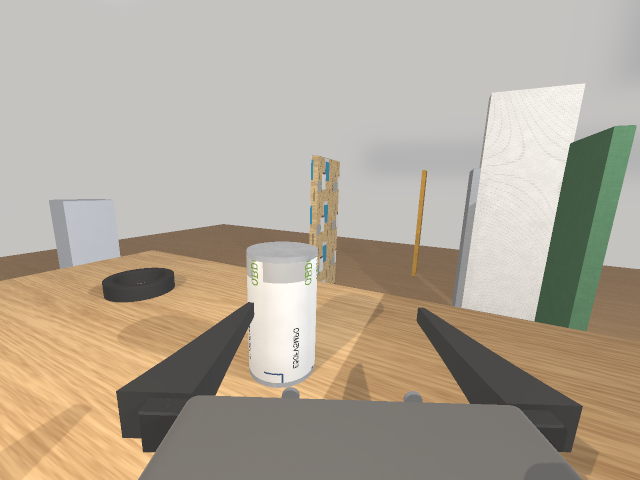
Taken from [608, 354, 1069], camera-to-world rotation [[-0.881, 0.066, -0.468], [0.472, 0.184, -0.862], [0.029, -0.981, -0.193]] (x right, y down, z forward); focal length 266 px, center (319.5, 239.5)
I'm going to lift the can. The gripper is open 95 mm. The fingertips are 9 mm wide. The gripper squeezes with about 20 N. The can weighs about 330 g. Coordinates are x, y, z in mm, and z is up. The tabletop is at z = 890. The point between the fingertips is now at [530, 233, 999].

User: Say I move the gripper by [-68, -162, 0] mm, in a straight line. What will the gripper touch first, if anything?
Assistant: The can

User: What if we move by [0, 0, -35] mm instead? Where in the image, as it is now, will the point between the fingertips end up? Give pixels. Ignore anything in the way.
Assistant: [332, 364]

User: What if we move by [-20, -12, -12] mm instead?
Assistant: [351, 315]

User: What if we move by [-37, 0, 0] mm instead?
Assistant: [384, 300]

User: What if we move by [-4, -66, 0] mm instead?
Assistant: [297, 276]
